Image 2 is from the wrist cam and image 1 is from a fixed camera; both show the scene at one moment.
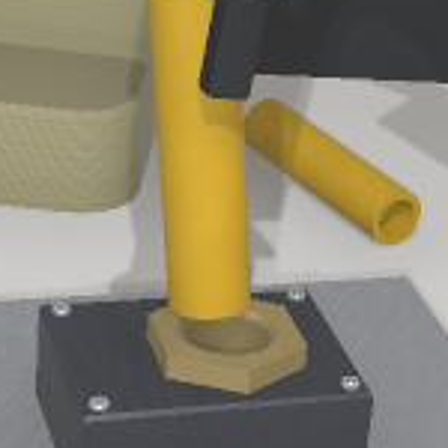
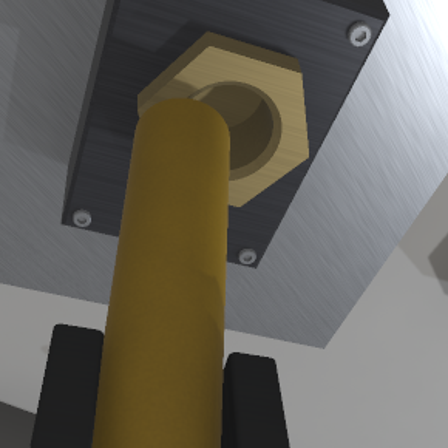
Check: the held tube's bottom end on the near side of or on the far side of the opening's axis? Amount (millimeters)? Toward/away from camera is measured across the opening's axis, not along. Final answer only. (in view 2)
2.2 mm to the near side
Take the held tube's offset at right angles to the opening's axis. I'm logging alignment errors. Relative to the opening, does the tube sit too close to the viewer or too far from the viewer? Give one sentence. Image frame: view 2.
It sits too close to the viewer.
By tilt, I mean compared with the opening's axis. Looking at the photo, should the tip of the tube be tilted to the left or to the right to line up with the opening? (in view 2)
To the left.
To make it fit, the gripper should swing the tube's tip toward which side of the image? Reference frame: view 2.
Left
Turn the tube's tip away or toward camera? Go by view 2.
away
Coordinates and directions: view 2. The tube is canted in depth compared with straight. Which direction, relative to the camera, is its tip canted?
Toward the camera
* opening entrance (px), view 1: (227,329)
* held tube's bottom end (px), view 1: (210,300)
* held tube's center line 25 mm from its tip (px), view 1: (205,222)
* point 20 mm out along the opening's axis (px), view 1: (233,268)
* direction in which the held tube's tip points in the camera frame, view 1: [-0.03, 0.88, 0.48]
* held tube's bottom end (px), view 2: (182,140)
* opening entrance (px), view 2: (225,134)
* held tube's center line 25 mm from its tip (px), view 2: (176,208)
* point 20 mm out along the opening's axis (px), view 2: (231,180)
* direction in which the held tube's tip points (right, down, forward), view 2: [0.07, -0.82, 0.57]
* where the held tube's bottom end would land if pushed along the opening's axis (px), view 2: (181,131)
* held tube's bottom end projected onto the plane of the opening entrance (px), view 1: (209,311)
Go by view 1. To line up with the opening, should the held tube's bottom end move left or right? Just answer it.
right
